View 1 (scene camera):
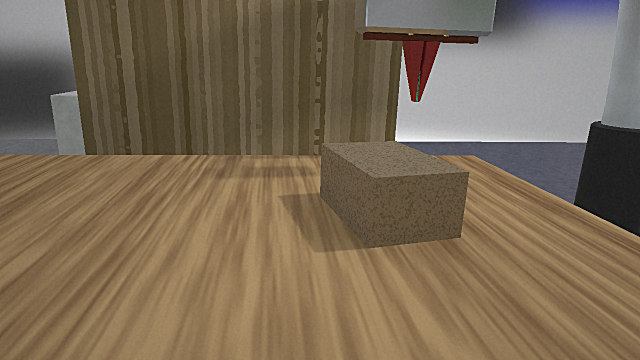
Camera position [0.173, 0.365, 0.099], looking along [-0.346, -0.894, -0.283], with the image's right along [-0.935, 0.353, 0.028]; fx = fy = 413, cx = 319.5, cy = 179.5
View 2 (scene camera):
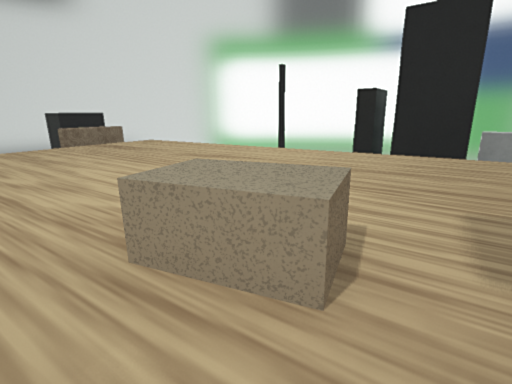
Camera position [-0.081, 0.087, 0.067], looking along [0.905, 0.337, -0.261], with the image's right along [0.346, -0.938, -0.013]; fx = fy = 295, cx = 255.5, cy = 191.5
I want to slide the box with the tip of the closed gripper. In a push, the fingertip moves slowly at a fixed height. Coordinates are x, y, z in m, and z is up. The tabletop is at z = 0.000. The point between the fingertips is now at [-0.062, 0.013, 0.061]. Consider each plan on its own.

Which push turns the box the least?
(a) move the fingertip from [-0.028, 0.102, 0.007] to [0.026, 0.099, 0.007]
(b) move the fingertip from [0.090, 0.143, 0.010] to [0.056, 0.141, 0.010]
(b)

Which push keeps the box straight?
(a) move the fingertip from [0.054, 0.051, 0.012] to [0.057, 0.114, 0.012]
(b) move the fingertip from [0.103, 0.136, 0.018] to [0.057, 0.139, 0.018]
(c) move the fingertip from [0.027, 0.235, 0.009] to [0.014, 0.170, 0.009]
(b)

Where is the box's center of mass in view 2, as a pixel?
[242, 214]

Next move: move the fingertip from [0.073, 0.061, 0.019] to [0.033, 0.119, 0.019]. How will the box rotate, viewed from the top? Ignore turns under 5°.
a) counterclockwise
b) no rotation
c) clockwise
c

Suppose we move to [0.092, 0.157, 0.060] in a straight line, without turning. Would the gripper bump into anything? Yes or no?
No

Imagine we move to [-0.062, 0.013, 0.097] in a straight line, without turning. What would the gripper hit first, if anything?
Nothing
